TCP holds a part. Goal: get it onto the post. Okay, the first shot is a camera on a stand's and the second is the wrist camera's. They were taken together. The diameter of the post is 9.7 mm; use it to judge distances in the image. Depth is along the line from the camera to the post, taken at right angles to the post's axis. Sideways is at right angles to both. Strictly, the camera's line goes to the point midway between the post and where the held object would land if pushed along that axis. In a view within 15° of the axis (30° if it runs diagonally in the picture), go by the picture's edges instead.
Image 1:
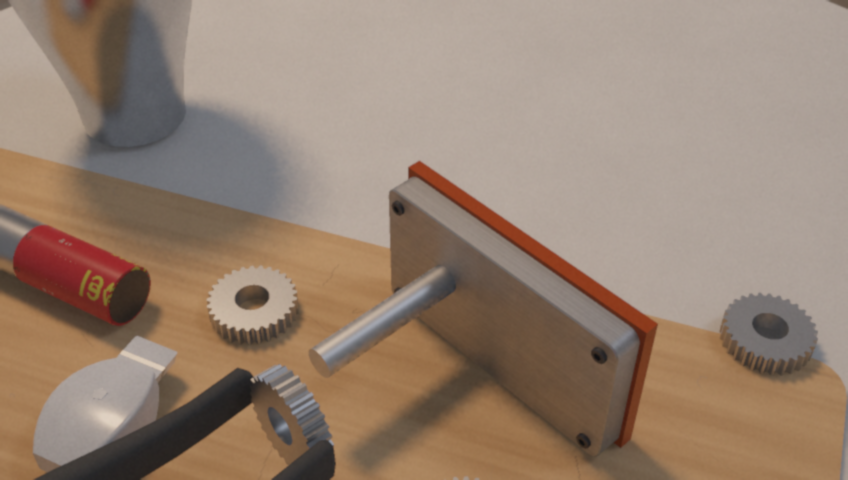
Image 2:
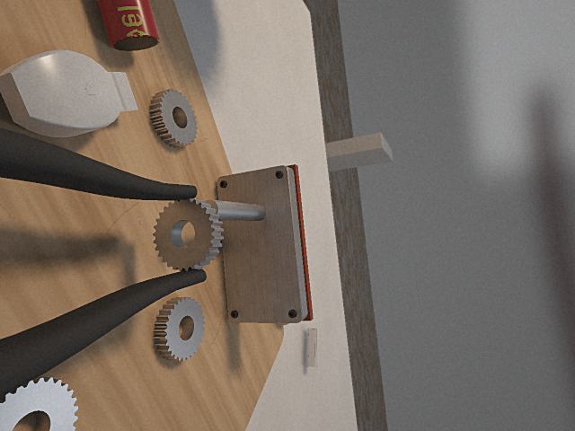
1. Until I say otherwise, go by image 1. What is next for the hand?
Tilt the part's tail end 4° toward the bottom of the picture, pivoting on its leading end. Move the part 9 mm toward the top of the picture and 7 mm away from the viewer. Then push it straight on.
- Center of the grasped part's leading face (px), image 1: [301, 413]
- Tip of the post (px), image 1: [319, 363]
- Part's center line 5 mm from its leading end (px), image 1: [286, 422]
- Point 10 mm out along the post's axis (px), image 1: [291, 382]
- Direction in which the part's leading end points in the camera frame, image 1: [0.76, -0.41, 0.50]
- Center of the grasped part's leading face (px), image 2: [193, 234]
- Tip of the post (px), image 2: [209, 209]
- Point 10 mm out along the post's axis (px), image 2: [196, 209]
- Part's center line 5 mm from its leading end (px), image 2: [185, 234]
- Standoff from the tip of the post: 15 mm
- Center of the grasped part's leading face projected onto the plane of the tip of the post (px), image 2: [213, 233]
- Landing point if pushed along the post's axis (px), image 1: [343, 383]
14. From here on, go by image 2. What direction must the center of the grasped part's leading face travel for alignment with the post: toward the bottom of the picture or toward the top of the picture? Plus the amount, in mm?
Up, 11 mm
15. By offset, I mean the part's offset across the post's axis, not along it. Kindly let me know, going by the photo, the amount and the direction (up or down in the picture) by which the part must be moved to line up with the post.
Up, 11 mm
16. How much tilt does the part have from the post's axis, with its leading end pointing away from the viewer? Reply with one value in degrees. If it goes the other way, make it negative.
3
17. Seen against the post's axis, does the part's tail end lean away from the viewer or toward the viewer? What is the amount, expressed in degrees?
Toward, 3°
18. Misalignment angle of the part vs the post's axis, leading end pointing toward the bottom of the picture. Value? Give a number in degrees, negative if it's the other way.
3
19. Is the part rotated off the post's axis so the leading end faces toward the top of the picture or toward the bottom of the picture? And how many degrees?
Down, 3°
